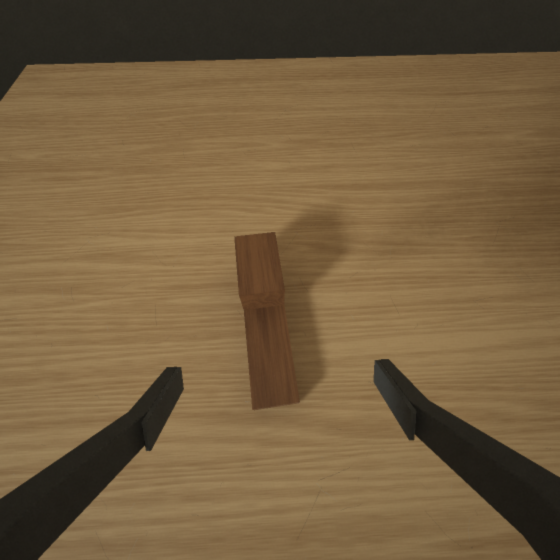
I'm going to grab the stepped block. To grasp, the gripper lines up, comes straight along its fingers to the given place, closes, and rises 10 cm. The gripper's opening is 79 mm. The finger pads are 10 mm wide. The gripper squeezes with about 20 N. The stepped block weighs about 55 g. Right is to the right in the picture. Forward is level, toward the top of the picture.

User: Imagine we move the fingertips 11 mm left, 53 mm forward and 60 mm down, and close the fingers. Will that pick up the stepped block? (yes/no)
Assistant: no

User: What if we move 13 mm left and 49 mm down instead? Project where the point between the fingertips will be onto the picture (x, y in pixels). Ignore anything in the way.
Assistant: (256, 387)

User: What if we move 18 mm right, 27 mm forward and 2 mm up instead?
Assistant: (317, 310)
